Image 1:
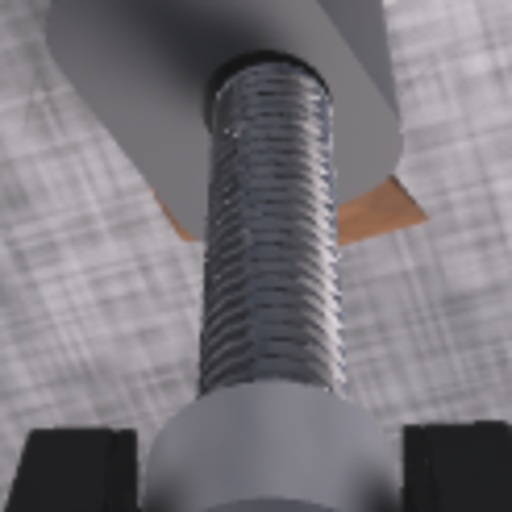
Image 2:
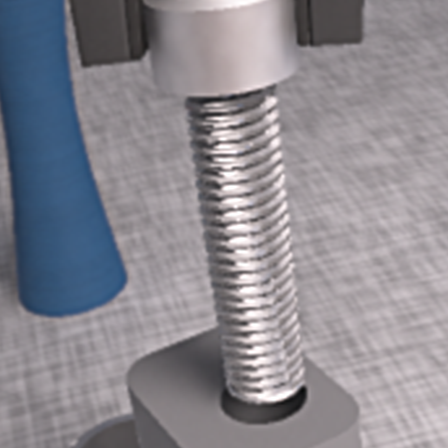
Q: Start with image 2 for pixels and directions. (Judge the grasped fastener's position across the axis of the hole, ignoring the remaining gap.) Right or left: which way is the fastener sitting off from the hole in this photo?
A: right

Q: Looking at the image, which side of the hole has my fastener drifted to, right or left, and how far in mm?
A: Right, 0.9 mm

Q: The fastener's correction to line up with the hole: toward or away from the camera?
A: Toward
